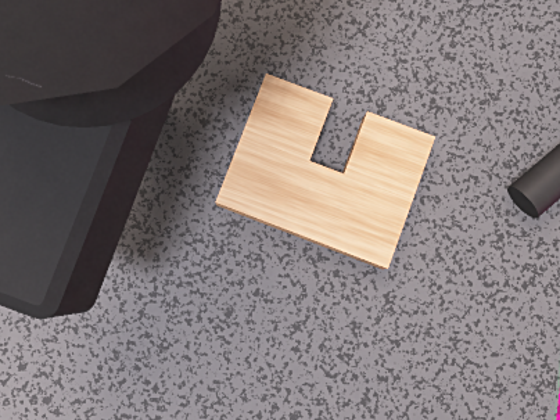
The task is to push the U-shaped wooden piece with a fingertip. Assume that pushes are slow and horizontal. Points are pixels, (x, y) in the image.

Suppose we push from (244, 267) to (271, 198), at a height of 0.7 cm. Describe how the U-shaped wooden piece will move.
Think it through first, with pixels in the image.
In the image, it goes mostly up.
The center of mass is at (323, 175).
The push's line passes left of the center of mass.
Pushing up, left of the center of mass, turns it clockwise.
Answer: It slides, and turns clockwise by about 15° (seen from above).
